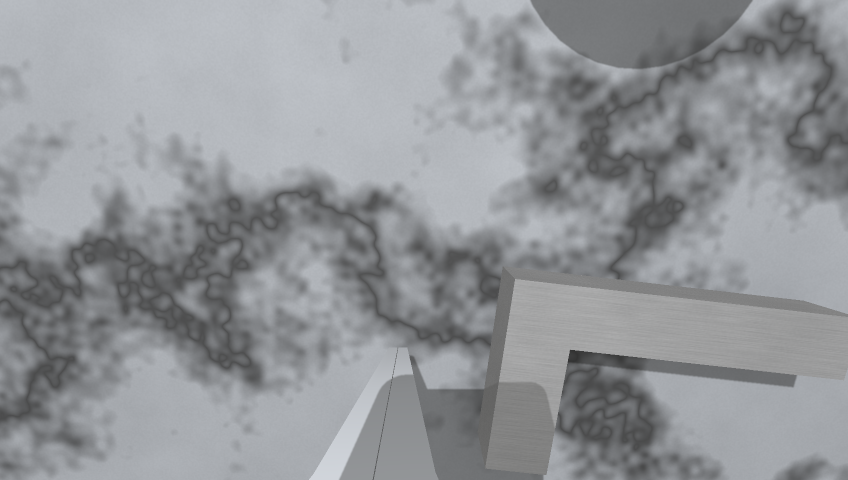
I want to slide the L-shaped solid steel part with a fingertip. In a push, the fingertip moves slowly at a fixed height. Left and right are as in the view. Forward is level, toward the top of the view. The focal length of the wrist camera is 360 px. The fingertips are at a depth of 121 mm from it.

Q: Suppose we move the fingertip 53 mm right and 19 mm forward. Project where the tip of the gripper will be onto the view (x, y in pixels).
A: (560, 304)

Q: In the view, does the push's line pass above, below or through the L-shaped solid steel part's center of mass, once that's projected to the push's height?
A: Above it

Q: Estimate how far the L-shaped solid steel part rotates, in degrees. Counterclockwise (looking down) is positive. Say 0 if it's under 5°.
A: -9
